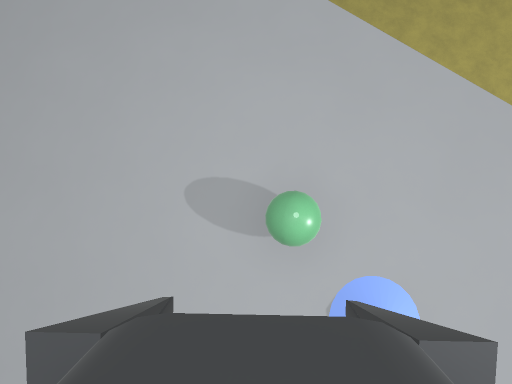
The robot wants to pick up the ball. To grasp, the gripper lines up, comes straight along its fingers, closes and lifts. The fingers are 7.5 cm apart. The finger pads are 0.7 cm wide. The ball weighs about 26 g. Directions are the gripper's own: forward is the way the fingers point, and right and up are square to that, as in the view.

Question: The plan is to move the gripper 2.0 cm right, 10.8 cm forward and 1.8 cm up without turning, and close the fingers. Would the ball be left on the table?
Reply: No

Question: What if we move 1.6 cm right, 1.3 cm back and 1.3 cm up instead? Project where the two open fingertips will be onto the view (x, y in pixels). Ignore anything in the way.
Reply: (205, 286) and (396, 290)

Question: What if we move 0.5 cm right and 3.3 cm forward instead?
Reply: (198, 278) and (337, 281)
